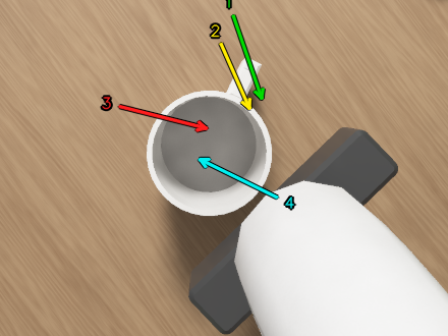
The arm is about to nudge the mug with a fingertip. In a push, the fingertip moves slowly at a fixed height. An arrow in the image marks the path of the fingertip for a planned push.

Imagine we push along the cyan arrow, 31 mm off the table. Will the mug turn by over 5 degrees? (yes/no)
yes

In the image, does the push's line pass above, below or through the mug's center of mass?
Below it

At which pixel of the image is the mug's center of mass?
[212, 140]

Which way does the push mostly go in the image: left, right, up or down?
left

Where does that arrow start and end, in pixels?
From [276, 197] to [200, 159]
